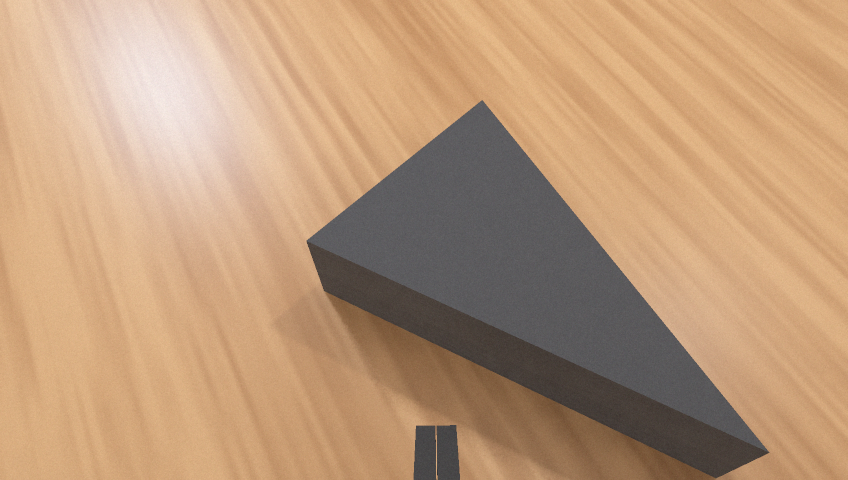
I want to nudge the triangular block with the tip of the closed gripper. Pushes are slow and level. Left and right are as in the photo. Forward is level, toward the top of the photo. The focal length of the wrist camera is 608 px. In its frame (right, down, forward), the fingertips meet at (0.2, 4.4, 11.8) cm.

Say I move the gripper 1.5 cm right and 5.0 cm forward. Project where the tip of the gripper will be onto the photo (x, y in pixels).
(499, 244)

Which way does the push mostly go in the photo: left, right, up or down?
up

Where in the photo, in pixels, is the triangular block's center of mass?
(496, 270)

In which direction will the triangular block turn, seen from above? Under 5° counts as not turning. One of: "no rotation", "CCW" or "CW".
no rotation
